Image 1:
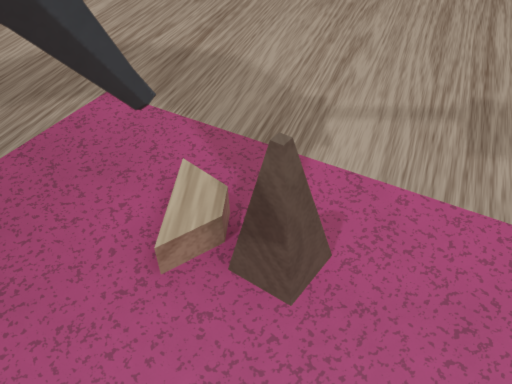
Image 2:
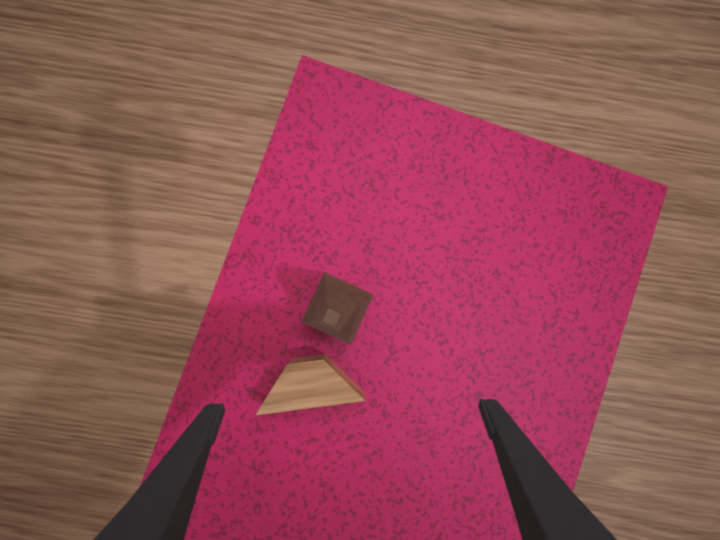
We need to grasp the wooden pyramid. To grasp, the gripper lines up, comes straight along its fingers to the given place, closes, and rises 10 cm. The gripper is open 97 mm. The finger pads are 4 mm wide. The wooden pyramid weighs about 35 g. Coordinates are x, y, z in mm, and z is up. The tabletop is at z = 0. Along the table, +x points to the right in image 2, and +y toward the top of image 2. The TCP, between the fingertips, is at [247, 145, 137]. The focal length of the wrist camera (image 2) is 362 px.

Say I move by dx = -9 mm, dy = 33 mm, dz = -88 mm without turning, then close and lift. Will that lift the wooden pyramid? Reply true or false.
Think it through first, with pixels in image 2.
Open fingertips: [259, 307] and [414, 305]
Their height above the table: 49 mm
Way in: clear.
The fingers overlap it by 25 mm from their tips.
Width at the pads: 25 mm
Once gripped, the pads press on it about 20° from head-on.
Weight: about 35 g
Center of mass: [336, 310]
The pads can hold that.
Answer: true

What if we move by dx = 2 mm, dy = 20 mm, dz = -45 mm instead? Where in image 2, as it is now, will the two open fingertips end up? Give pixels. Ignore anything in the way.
[261, 336] and [452, 334]

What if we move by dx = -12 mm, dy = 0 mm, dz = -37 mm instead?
[227, 381] and [428, 379]

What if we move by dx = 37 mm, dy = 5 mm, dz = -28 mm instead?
[326, 374] and [535, 371]

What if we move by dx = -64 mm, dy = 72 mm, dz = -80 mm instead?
[166, 243] and [326, 242]
